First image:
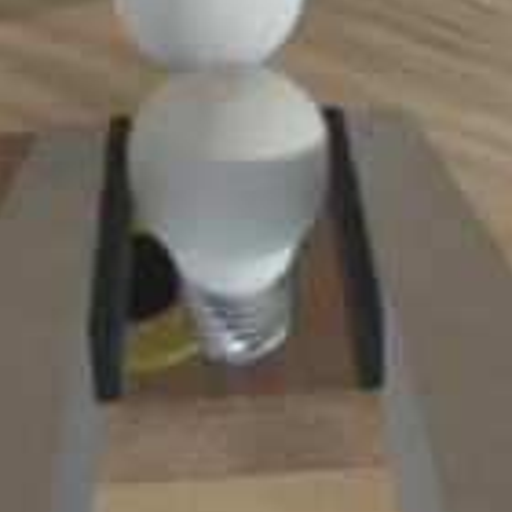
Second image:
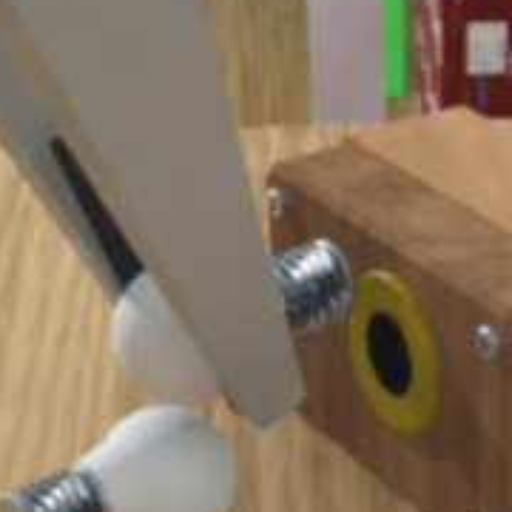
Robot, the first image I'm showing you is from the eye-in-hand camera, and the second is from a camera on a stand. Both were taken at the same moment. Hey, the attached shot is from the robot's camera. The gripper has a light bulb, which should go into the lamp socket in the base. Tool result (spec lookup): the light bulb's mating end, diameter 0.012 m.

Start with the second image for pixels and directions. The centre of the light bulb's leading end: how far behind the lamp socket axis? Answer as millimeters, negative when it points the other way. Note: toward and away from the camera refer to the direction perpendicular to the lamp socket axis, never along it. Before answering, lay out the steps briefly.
The second image: leading end at [333, 279], lamp socket at [388, 354]
The first image: leading end at [236, 317], lamp socket at [131, 276]
Let g be the gap along the axis, d the offset away from the second image's camera, and s the offset downward in the second image
s ≈ -12.3 mm
In the second image it looks 4.7 mm out along the axis: 0.89 g + 0.46 d + 0.01 s = 4.7
In the first image it looks 11.3 mm across the axis (right is positive): 0.86 d - 0.51 s = 11.3
Solving: g = 2.4 mm, d = 5.8 mm
=> 5.8

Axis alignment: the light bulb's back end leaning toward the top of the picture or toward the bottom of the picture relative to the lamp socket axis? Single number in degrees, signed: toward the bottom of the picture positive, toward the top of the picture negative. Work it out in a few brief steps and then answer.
Leading end at [333, 279]
30 mm back along its center line: [153, 344]
If it were straight, that would be at [145, 329]
The difference has a component of 17.1 px toward the bottom of the picture
At about 7.41 px/mm, that's 17.1 / 7.41 = 2.3 mm
Its back end leans asin(2.3 / 30) = 4° that way, so its leading end points toward the top of the picture
=> 4
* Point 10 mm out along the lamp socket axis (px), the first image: [130, 221]
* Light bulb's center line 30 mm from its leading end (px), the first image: [227, 126]
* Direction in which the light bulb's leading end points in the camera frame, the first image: [0.03, 0.72, 0.70]
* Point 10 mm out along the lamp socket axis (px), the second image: [328, 371]
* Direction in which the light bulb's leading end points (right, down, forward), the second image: [0.81, -0.39, 0.44]
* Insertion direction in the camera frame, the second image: [0.85, -0.31, 0.42]
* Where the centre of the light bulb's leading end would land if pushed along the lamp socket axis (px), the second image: [347, 275]
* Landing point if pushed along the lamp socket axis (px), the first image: [235, 330]

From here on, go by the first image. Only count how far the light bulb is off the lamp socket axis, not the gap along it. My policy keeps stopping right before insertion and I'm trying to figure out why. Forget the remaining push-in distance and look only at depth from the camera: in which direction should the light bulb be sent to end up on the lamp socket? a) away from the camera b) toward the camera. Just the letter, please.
a

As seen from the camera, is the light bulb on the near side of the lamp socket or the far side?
near
